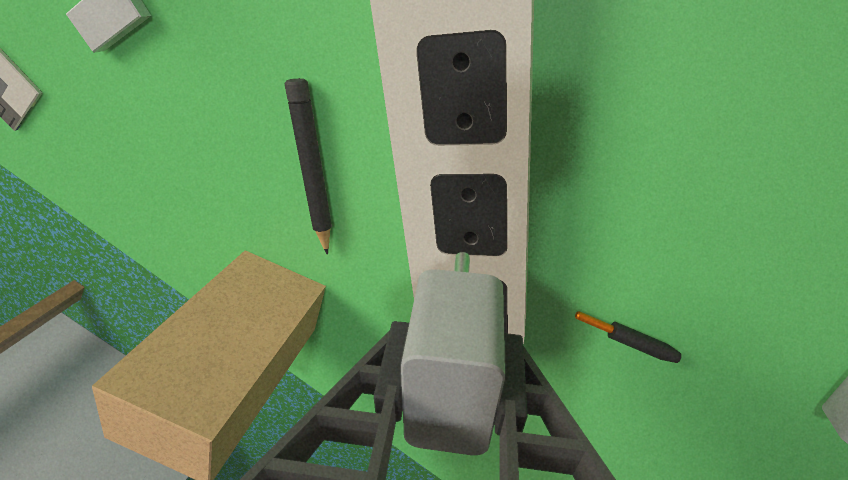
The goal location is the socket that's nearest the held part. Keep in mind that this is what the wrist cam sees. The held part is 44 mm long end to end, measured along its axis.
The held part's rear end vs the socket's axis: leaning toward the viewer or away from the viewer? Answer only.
Away
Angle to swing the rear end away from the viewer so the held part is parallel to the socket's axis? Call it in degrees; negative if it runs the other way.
-5.3
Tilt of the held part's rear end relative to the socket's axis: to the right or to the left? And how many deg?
Right, 8.1°
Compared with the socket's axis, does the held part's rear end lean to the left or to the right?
Right
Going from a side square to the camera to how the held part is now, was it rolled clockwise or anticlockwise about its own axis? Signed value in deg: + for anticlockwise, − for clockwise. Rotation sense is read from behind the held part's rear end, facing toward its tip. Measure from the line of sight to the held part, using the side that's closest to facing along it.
0.0
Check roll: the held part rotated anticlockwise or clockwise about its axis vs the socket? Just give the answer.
Clockwise
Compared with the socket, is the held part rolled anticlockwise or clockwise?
Clockwise
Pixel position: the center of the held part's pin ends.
[460, 279]
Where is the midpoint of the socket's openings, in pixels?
[469, 217]
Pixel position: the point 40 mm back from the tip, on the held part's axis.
[450, 397]
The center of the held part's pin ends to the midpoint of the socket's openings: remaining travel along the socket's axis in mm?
39.4 mm
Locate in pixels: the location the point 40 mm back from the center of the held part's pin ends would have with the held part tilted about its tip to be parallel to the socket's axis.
[430, 381]
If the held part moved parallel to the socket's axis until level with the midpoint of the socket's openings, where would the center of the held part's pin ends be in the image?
[478, 219]
